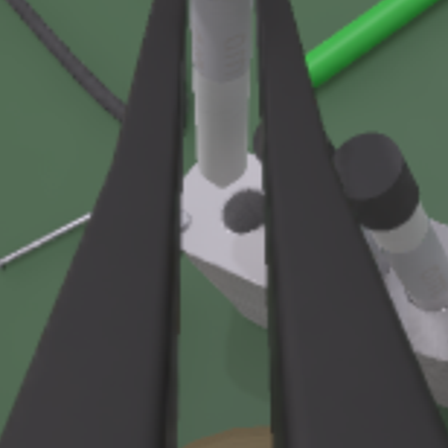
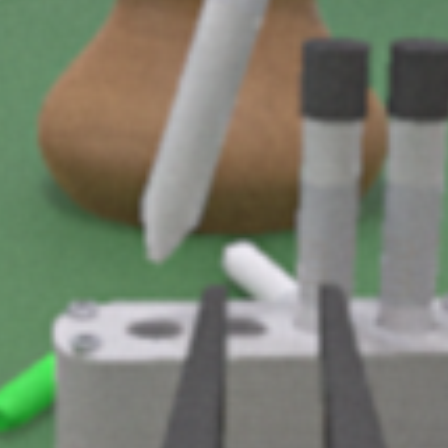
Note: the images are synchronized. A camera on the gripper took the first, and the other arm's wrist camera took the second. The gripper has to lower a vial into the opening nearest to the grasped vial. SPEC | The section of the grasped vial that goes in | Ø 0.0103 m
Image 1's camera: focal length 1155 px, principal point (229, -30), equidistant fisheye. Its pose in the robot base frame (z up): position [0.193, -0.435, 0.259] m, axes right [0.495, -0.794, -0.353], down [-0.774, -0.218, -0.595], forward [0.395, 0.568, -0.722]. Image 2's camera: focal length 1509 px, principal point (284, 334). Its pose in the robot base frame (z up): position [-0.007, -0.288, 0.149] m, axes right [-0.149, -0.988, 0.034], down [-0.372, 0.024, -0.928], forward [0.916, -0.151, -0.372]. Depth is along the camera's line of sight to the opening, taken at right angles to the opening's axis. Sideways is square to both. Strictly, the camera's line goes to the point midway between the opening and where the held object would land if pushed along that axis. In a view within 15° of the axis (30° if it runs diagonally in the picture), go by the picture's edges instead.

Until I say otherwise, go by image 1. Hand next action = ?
Swing the vial's top 16.9 degrees to the left and 12.3 degrees further from the camera, pivoting on its tip. Then slide it straight in.
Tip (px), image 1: (222, 183)
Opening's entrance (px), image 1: (244, 210)
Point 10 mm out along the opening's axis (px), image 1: (228, 190)
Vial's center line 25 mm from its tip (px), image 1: (222, 122)
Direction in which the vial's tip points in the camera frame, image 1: [0.00, 0.63, 0.78]
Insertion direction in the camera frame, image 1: [0.35, 0.59, 0.72]
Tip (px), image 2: (155, 260)
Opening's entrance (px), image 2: (155, 328)
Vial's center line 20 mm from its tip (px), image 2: (188, 154)
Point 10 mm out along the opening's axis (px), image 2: (155, 277)
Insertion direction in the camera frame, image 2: [-0.03, 0.93, 0.37]
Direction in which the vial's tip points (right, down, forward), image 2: [-0.31, 0.94, 0.14]
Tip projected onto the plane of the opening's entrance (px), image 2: (155, 328)
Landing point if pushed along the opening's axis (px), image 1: (244, 210)
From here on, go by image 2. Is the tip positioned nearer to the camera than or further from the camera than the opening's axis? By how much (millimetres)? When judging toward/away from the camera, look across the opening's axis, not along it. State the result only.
0 mm
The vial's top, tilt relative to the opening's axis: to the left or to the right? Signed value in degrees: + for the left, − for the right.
-17.1
